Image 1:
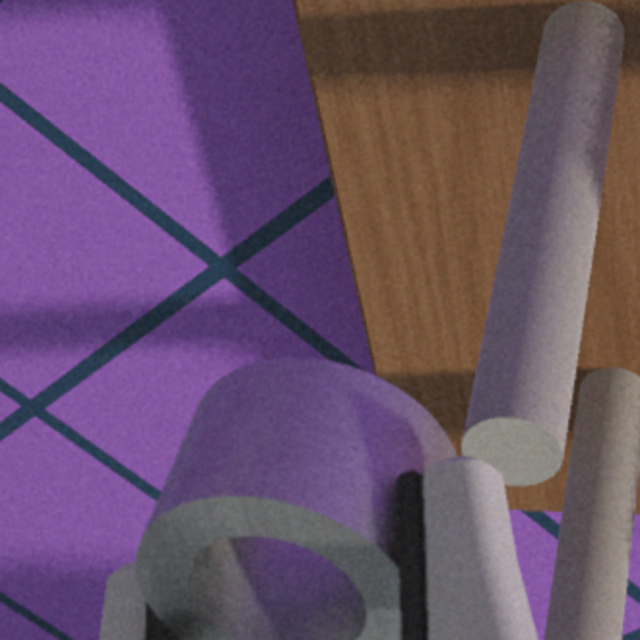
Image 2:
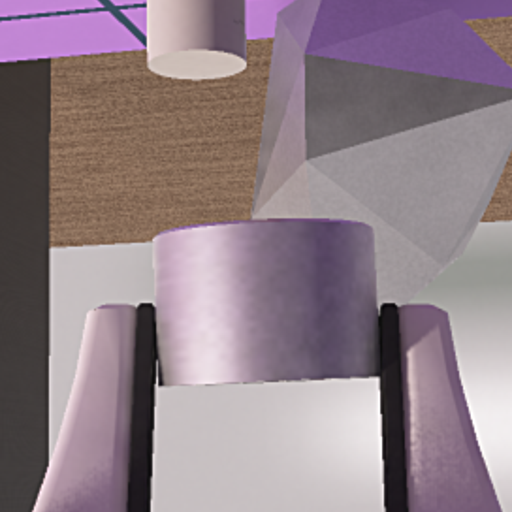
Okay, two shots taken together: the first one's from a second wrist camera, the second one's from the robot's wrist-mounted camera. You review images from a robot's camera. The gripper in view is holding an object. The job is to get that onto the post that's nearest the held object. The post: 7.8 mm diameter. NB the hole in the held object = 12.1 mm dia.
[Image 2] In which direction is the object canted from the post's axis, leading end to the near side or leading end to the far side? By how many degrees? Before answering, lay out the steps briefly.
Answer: Leading end at (263, 232)
10 mm back along its center line: (268, 346)
If it were straight, that would be at (265, 346)
The difference has a component of 0.7 px to the far side
At about 1.11 px/mm, that's 0.7 / 1.11 = 0.6 mm
Its back end leans asin(0.6 / 10) = 3° that way, so its leading end points to the near side
Final answer: 3° to the near side
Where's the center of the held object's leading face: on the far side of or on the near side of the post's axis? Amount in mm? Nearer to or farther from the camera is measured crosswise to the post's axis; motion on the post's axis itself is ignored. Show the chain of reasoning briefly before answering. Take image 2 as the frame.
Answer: Image 2: leading end at (263, 232), post at (197, 65)
Image 1: leading end at (326, 457), post at (511, 452)
Let g be the gap along the axis, d the offset away from image 2's camera, and s the offset to the right in image 2
s ≈ 5.2 mm
In image 2 it looks 14.6 mm out along the axis: 0.96 g + 0.29 d - 0.01 s = 14.6
In image 1 it looks 2.5 mm out along the axis: 0.75 g - 0.53 d + 0.39 s = 2.5
Solving: g = 10.9 mm, d = 14.5 mm
Final answer: 14.5 mm to the far side
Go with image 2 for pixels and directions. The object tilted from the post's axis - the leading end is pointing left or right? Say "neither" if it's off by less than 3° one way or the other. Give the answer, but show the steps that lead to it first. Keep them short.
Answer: Leading end at (263, 232)
10 mm back along its center line: (268, 346)
If it were straight, that would be at (265, 346)
The difference has a component of 2.6 px right
At about 11.52 px/mm, that's 2.6 / 11.52 = 0.2 mm
Its back end leans asin(0.2 / 10) = 1° that way, so its leading end points left
Final answer: neither
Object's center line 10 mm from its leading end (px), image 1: (288, 563)
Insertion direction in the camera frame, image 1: [0.21, -0.74, 0.64]
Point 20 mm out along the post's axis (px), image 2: (200, 318)
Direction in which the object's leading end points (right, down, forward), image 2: [-0.04, -0.99, 0.10]
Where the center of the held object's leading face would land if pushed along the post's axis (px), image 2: (260, 112)
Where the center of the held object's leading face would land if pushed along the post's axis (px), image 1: (354, 348)
